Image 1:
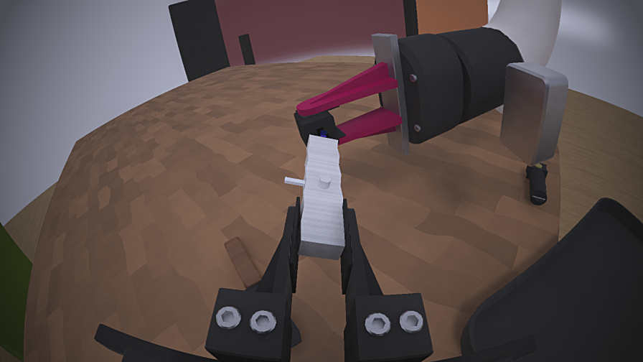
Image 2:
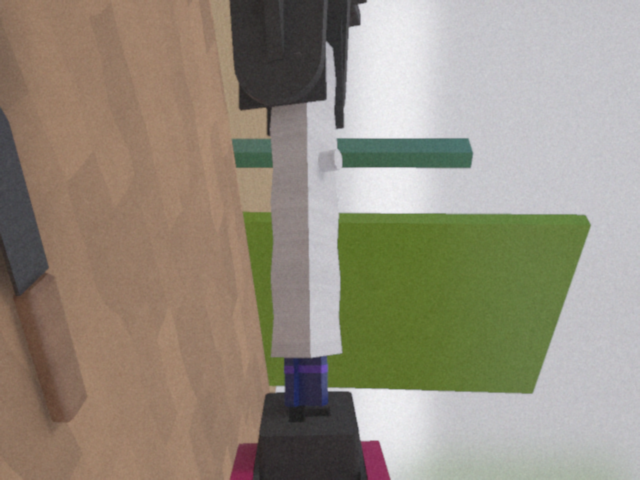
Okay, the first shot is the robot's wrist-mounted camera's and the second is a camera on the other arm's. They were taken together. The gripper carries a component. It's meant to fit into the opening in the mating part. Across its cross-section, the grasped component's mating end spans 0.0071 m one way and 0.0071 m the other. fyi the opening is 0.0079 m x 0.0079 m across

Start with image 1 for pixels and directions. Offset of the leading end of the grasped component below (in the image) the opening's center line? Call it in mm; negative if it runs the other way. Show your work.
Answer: Leading end at [322, 135], opening at [321, 134]
Gap along the axis ≈ 1.5 mm
Pushed straight in, it lands at [321, 134]
Its miss has a component of 0.0 px up in the image
Scale that way ≈ 1.63 px/mm
Offset = 0.0 / 1.63 = 0.0 mm
Answer: 0.0
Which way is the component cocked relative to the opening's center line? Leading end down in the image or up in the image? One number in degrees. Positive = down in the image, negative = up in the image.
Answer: -4
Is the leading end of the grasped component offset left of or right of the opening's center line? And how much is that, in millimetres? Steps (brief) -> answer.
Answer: Leading end at [322, 135], opening at [321, 134]
Gap along the axis ≈ 1.5 mm
Pushed straight in, it lands at [321, 134]
Its miss has a component of 0.1 px right
Scale that way ≈ 1.72 px/mm
Offset = 0.1 / 1.72 = 0.1 mm
Answer: 0.1 mm right
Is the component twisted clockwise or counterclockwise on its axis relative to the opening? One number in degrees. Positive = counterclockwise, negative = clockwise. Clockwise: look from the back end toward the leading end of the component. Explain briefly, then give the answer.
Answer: Across its leading end, its midline runs from [315, 134] to [328, 137]
Matched to the opening, that would run from [316, 137] to [328, 134]
So it's rolled about 26° clockwise
Answer: -26
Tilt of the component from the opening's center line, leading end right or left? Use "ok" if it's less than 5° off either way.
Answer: right
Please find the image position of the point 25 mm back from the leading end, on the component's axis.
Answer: [321, 160]
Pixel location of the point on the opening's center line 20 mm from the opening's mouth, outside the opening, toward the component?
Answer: [332, 150]
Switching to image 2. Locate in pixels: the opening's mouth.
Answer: [308, 411]
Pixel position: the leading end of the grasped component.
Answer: [308, 404]
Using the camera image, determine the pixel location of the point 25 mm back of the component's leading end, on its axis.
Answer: [307, 278]
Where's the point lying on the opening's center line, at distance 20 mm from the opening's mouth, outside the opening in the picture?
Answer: [307, 314]
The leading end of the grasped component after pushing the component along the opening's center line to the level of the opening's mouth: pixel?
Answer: [308, 411]
